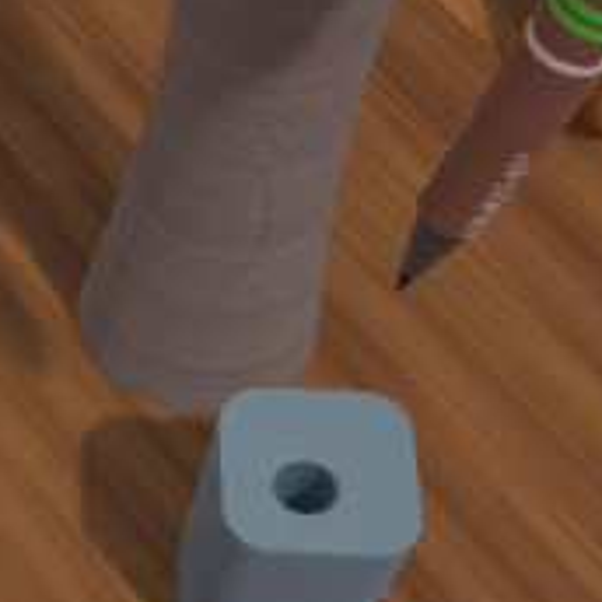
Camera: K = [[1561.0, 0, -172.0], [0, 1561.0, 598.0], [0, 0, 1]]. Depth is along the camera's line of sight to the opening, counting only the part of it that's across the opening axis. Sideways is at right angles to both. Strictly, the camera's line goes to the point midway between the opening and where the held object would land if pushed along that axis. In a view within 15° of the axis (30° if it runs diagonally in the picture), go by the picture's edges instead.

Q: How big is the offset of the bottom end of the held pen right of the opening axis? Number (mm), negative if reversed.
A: 1.0
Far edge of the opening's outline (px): (316, 460)
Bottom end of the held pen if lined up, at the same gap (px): (390, 287)
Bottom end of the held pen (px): (399, 287)
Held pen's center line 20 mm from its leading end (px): (470, 185)
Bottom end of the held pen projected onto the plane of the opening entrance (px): (312, 484)
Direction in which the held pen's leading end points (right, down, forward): [-0.08, 0.41, 0.91]

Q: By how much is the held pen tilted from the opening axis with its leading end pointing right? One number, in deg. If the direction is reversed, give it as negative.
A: -8

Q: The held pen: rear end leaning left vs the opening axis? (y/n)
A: No
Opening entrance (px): (305, 484)
